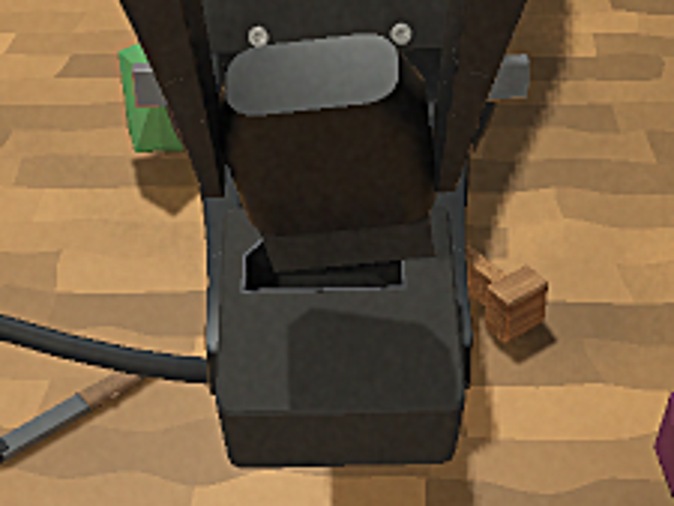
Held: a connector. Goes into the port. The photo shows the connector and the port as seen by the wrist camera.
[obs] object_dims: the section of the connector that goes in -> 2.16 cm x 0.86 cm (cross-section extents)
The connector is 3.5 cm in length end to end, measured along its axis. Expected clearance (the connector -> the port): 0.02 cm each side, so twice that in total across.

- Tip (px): (353, 238)
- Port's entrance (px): (323, 260)
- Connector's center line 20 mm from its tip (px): (331, 151)
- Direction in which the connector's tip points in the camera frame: [0.15, 0.56, 0.82]
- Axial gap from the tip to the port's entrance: 8.2 mm
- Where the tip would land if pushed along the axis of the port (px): (353, 269)
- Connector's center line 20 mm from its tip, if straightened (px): (354, 149)
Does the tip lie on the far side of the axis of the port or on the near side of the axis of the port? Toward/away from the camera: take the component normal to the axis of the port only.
Near side
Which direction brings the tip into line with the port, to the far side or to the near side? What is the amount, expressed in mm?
1.5 mm to the far side
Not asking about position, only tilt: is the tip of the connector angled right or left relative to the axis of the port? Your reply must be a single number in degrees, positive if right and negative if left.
+8.1
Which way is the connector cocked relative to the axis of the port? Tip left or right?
Right
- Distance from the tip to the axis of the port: 4.5 mm
